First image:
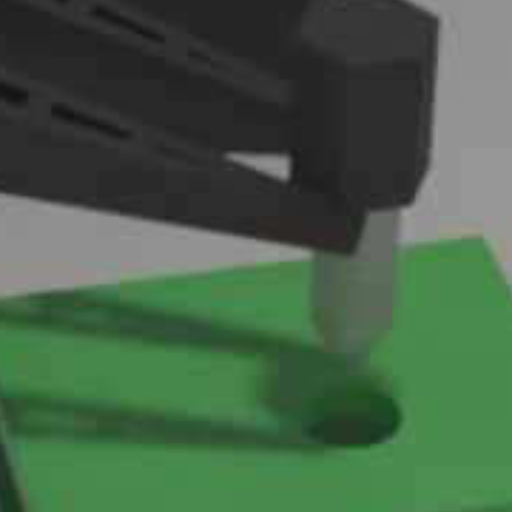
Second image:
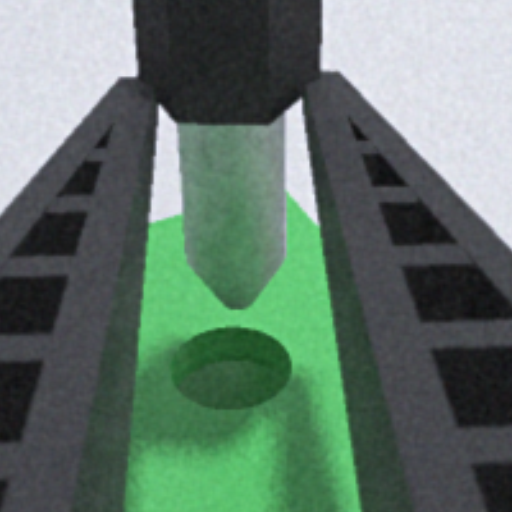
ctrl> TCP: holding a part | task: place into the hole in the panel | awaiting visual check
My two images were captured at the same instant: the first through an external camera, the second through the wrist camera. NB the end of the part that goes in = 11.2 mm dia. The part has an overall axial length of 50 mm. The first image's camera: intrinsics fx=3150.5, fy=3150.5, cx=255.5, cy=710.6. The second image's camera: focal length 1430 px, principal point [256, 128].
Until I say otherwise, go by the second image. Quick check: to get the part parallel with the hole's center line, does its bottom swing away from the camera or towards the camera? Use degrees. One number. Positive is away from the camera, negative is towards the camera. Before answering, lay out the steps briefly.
If it were straight, the part would be seen about 50° from end-on
It's seen about 50° from end-on
Its back end leans 50 - 50 = 0°
=> 0

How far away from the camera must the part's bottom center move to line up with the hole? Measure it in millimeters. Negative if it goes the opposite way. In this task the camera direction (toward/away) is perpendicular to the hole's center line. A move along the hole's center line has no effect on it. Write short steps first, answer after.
The second image: bottom at [237, 299], hole at [231, 366]
The first image: bottom at [349, 358], hole at [350, 416]
Let g be the gap along the axis, d the offset away from the second image's camera, and s the offset to the right in the second image
s ≈ 1.1 mm
In the second image it looks 7.5 mm out along the axis: 0.74 g + 0.67 d = 7.5
In the first image it looks -0.4 mm across the axis (right is positive): 0.99 d - 0.11 s = -0.4
Solving: g = 10.4 mm, d = -0.3 mm
=> 0.3
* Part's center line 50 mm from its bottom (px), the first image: [367, 26]
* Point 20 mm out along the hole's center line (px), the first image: [356, 294]
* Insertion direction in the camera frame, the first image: [-0.02, 0.73, 0.68]
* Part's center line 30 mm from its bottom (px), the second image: [228, 69]
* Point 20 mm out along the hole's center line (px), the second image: [225, 229]
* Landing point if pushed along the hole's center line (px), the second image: [240, 368]
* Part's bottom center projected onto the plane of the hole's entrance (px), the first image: [346, 420]

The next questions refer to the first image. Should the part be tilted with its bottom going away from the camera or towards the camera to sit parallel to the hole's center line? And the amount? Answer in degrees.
0°
